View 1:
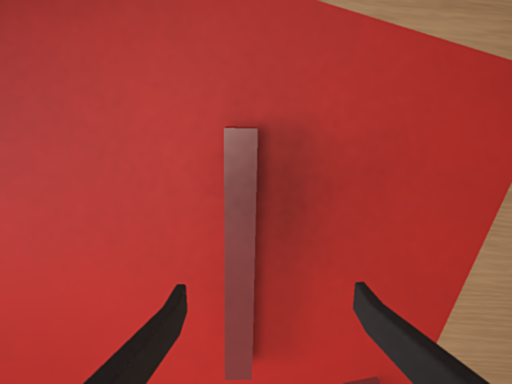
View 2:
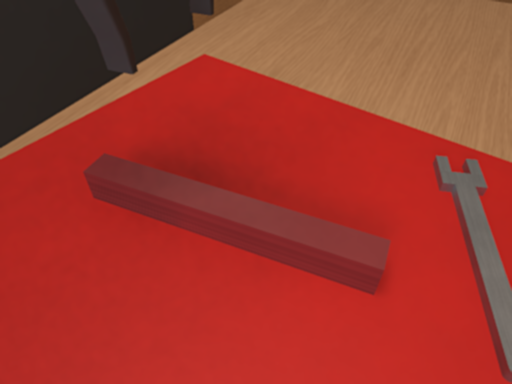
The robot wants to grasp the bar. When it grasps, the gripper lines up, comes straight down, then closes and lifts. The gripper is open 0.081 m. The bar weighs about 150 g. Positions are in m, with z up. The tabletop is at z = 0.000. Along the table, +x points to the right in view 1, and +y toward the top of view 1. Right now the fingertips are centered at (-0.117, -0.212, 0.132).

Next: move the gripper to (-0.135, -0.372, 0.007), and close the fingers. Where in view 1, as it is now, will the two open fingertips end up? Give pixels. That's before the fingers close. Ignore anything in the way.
(201, 369) and (282, 368)

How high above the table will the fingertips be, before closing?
0.007 m

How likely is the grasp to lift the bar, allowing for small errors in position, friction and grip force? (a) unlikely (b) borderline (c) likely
b
